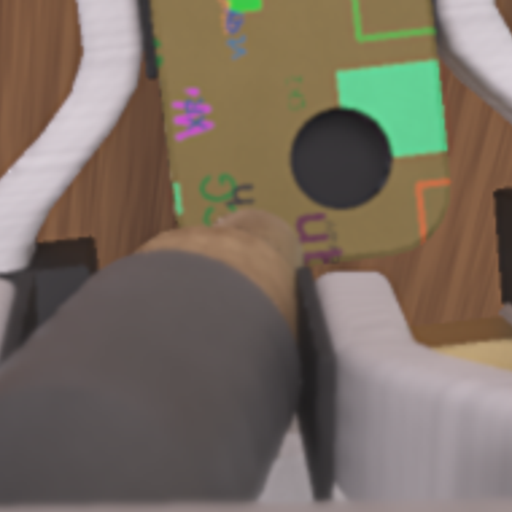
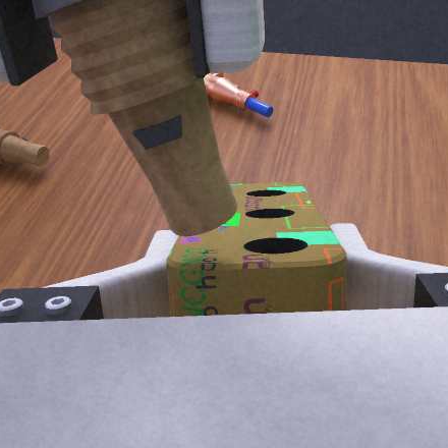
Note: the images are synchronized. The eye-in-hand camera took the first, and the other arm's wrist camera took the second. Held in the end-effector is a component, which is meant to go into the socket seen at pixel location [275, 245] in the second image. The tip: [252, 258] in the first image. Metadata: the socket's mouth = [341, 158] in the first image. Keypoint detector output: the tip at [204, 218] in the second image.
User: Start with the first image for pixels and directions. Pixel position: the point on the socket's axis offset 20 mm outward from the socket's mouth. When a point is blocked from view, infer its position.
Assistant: [364, 150]

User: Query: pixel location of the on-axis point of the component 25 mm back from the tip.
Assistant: [205, 327]

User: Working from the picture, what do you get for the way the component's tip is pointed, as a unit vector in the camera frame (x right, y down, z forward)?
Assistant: [0.25, -0.30, 0.92]

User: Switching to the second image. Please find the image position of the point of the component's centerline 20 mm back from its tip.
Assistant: [160, 108]

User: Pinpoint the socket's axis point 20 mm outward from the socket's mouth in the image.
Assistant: [272, 140]

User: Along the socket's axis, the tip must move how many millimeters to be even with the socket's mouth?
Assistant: 7.9 mm

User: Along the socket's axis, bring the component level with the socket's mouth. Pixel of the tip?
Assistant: [207, 262]

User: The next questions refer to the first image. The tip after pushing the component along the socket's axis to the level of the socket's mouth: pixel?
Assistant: [248, 257]

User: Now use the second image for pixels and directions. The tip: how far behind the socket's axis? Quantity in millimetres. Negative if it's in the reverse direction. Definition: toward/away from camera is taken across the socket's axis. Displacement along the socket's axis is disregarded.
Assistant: -10.2

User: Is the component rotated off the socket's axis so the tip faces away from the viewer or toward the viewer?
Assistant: Away

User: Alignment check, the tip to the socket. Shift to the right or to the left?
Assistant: Right

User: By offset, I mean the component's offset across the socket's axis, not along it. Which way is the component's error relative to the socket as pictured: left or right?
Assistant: Left

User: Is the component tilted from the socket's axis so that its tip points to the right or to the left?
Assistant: Right

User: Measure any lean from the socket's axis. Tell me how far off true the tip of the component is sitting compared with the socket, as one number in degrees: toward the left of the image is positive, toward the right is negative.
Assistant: -16.1°

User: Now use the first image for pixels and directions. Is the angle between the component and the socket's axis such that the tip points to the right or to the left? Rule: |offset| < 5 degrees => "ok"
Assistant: Right
